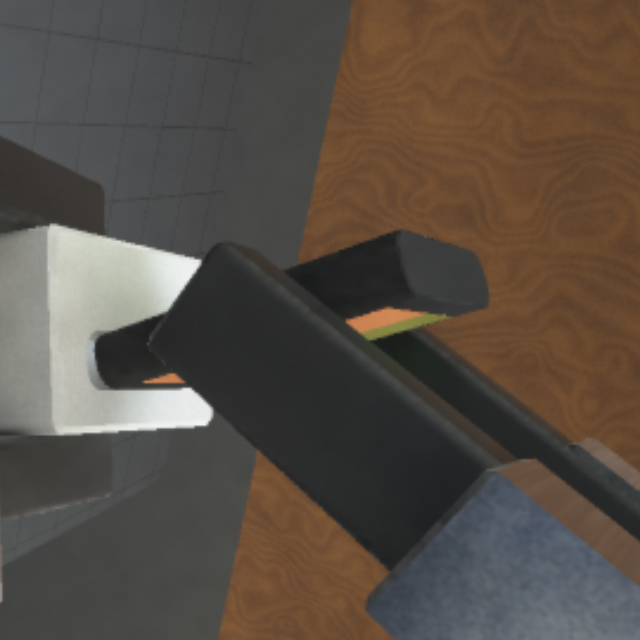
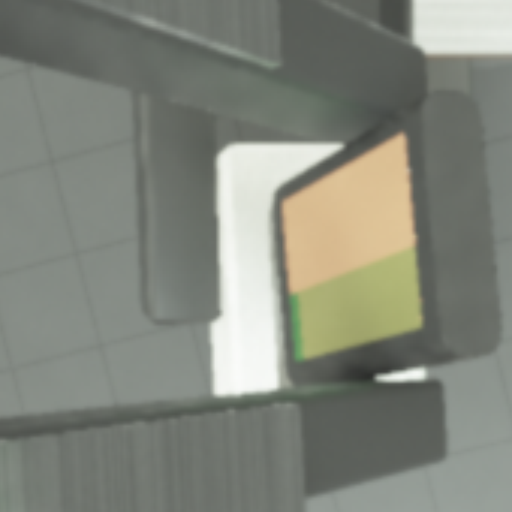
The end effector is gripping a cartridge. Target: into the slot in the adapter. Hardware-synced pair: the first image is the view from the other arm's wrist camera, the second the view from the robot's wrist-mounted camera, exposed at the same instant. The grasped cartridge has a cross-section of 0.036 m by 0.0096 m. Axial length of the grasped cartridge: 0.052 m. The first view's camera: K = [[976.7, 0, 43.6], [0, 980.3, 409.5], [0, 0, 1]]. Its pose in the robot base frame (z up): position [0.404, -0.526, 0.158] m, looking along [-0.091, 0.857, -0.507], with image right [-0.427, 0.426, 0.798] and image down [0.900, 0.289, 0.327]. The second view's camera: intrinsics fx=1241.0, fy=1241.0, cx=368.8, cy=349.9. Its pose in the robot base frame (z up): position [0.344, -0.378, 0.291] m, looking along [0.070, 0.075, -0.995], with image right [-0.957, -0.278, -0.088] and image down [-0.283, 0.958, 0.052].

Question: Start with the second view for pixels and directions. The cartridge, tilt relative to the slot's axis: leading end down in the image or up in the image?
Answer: Down
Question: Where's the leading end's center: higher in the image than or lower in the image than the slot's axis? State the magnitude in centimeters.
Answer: Higher, 0.23 cm
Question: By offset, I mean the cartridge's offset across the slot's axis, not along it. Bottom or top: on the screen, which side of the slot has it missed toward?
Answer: top
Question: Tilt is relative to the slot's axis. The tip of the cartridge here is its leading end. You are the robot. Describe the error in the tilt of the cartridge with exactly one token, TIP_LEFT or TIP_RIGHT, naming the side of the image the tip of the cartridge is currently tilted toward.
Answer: TIP_LEFT
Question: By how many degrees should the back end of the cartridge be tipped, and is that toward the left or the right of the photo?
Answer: 11°, toward the left.
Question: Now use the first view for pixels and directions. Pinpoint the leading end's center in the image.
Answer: (156, 363)
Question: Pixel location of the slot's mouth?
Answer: (141, 362)
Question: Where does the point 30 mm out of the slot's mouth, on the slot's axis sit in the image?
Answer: (298, 352)
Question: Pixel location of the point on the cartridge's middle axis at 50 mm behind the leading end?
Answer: (431, 276)
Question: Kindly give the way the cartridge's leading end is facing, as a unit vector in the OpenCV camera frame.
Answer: [-0.74, 0.22, 0.64]
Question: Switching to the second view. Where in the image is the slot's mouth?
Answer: (301, 300)
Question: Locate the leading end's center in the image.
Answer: (303, 285)
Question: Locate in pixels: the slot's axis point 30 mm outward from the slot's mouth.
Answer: (344, 290)
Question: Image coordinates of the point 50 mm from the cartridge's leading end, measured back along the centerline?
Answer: (453, 225)
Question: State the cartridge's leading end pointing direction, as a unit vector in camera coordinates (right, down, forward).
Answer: [-0.45, 0.11, 0.89]
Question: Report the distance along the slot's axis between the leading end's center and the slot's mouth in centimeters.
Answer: 0.44 cm
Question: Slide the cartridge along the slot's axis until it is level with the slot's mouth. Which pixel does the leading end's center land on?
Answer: (298, 287)
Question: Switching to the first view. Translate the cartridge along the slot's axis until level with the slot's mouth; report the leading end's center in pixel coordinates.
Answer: (134, 364)
